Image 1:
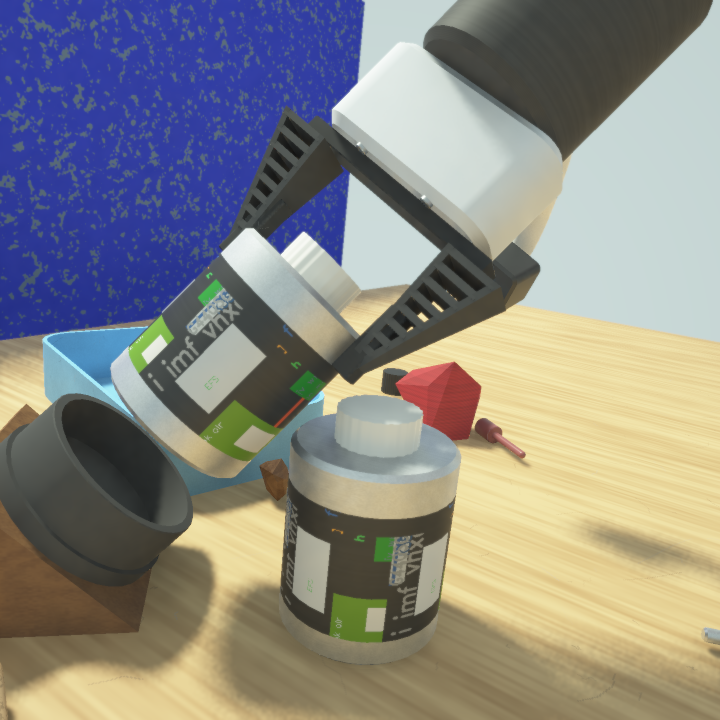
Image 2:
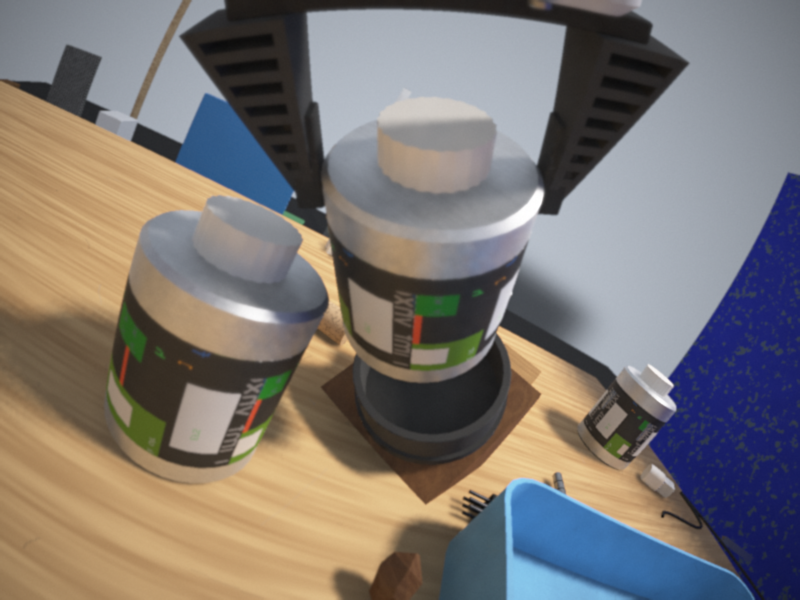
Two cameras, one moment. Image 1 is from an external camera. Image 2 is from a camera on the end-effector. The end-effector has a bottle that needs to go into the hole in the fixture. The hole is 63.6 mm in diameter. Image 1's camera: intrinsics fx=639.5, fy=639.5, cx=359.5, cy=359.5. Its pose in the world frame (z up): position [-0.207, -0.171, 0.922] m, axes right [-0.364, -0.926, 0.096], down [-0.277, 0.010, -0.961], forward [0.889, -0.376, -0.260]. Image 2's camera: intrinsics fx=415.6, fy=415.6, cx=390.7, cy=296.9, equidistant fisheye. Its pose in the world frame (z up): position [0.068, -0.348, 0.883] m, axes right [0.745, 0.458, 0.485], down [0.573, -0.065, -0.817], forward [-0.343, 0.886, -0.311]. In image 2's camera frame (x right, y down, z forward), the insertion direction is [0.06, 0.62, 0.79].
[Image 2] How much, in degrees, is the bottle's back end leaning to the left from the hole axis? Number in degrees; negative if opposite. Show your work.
Leading end at (420, 315)
50 mm back along its center line: (429, 219)
If it were straight, that would be at (418, 220)
The difference has a component of 10.7 px to the right
At about 3.26 px/mm, that's 10.7 / 3.26 = 3.3 mm
Its back end leans asin(3.3 / 50) = 4° that way, so its leading end points to the left
Answer: -4

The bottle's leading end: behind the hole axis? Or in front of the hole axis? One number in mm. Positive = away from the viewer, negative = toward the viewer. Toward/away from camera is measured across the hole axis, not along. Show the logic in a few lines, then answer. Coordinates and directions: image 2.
Image 2: leading end at (420, 315), hole at (432, 366)
Image 1: leading end at (173, 421), hole at (128, 460)
Let g be the gap along the axis, d the offset away from image 2's camera, and s the offset to the right in image 2
s ≈ -5.4 mm
In image 2 it looks 20.0 mm out along the axis: 0.48 g + 0.88 d + 0.03 s = 20.0
In image 1 it looks 20.8 mm out along the axis: 0.92 g - 0.33 d + 0.2 s = 20.8
Solving: g = 26.8 mm, d = 8.3 mm
Answer: 8.3
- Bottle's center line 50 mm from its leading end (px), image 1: (268, 327)
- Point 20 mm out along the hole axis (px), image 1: (166, 427)
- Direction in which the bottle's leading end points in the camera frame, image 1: [-0.71, 0.71, 0.02]
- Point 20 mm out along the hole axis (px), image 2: (433, 342)
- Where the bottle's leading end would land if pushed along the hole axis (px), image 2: (420, 349)
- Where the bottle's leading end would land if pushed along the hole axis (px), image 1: (121, 468)
